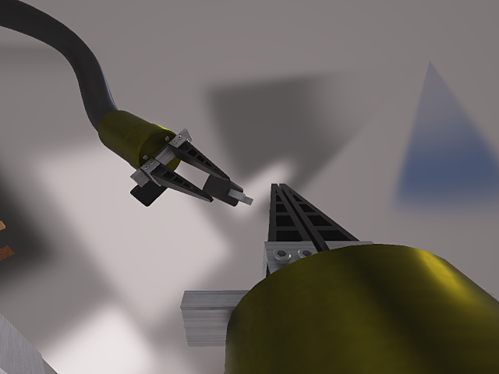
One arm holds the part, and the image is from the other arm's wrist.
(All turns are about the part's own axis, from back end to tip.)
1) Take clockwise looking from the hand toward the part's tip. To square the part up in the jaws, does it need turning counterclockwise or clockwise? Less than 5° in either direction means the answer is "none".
Counterclockwise
